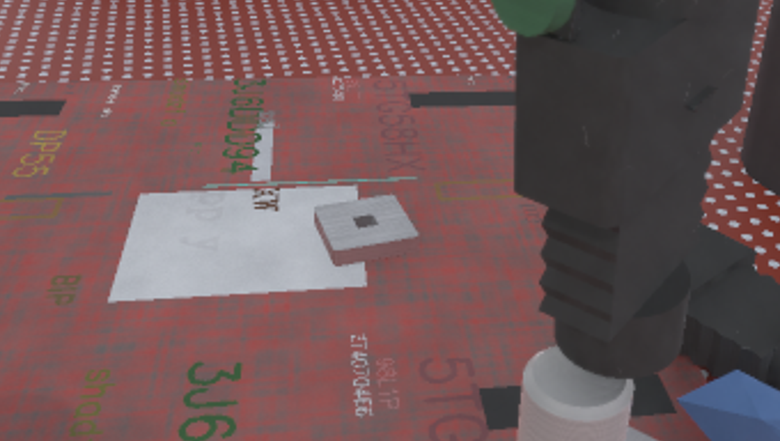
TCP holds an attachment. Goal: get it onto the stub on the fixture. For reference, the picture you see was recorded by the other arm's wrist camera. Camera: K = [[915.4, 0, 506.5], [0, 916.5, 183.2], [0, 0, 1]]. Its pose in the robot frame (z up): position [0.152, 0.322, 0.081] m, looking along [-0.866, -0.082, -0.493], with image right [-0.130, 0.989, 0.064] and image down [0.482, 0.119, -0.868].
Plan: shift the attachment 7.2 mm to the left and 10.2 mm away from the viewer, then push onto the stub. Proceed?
No. That move goes the wrong way. Swing the attachment's top 2.5 degrees to the right and 3.9 degrees away from the viewer, pivoting on its lower end. Move the attachment 7.2 mm to the left and 10.2 mm toward the viewer. Then guide it straight on.

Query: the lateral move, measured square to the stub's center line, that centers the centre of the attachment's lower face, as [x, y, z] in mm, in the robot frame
[9.9, -7.7, 0.0]

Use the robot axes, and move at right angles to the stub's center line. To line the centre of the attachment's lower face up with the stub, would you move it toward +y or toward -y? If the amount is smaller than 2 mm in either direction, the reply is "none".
-y

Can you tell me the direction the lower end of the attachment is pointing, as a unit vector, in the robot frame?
[-0.06, 0.05, -1.00]

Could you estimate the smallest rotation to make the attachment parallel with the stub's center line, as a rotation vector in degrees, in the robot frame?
[-3, -4, 0]
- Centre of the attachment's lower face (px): [617, 333]
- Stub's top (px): [579, 374]
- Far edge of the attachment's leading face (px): [622, 293]
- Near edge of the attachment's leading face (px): [611, 379]
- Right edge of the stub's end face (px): [625, 382]
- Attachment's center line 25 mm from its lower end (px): [626, 246]
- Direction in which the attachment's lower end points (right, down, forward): [-0.01, 0.84, 0.54]
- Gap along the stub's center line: 4.9 mm
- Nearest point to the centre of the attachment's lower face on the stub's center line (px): [581, 357]
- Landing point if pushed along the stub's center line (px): [614, 350]
